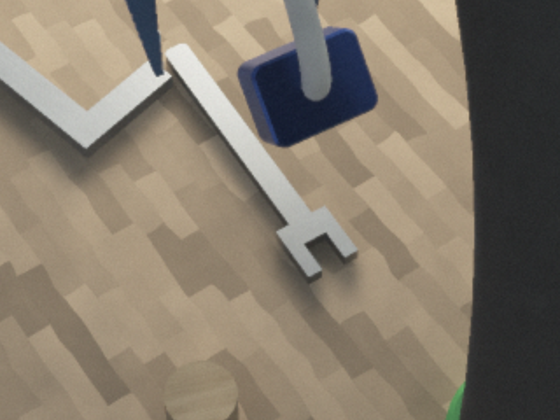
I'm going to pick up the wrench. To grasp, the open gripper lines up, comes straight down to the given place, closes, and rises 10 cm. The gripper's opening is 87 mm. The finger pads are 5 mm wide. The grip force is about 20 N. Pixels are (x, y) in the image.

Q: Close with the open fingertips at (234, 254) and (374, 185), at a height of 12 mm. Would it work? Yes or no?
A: No
